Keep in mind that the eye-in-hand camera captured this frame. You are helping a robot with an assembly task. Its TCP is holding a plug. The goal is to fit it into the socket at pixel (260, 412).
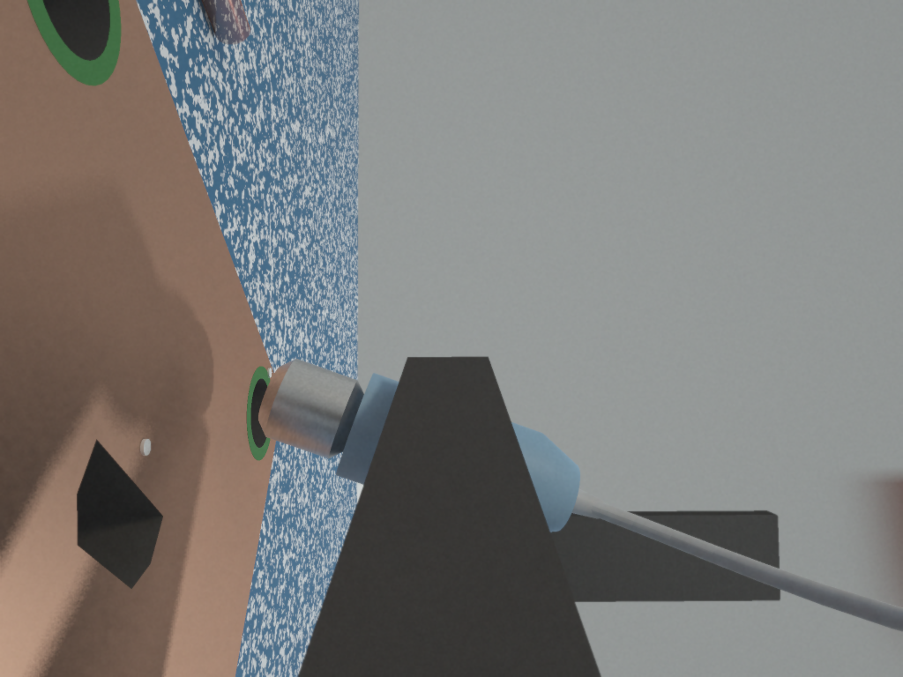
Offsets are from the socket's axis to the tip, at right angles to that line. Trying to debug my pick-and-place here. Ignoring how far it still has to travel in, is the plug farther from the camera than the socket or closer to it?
Closer

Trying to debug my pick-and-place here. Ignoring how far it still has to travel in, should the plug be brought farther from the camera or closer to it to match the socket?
Farther

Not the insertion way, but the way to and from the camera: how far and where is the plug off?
27.5 mm too close to the camera

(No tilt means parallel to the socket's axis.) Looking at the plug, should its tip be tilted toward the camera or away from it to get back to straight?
away

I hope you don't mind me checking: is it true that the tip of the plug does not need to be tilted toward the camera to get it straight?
Yes

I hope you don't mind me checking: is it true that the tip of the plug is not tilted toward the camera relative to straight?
No

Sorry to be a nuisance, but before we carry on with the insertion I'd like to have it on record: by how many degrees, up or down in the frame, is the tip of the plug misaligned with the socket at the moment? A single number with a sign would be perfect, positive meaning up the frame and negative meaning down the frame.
+20°

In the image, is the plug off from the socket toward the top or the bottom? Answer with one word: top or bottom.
top

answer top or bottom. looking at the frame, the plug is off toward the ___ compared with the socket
top
